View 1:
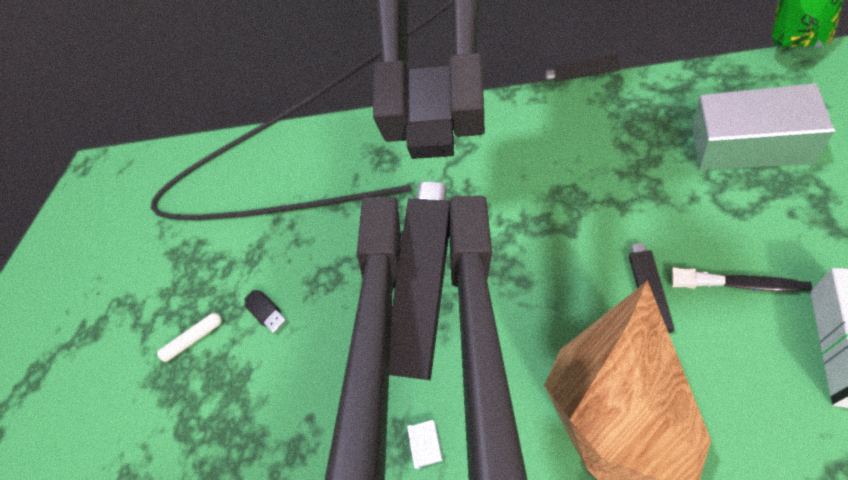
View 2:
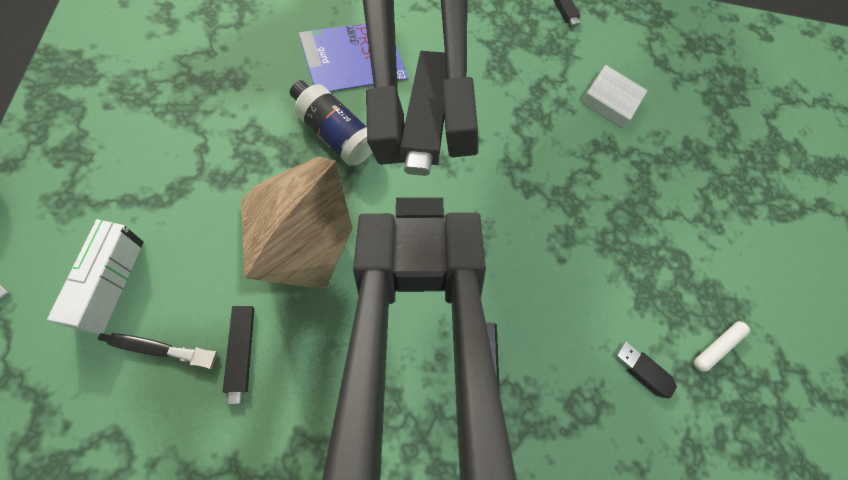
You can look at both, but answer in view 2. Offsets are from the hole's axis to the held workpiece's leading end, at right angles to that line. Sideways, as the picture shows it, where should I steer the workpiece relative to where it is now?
Further right
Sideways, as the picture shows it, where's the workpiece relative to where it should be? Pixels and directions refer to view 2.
Too far left
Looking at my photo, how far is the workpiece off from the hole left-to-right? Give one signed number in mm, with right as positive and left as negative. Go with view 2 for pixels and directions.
-1 mm
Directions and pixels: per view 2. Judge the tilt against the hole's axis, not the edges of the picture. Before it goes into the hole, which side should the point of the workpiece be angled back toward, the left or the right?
It should be angled back toward the right.
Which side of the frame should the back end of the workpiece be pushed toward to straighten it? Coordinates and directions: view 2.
Left
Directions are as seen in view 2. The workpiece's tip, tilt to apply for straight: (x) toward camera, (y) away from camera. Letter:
x
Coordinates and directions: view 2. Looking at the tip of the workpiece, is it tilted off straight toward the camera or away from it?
Away
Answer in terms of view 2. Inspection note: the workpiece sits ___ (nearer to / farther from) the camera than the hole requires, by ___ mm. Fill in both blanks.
Nearer to, 3 mm
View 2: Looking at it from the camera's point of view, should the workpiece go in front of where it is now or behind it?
behind
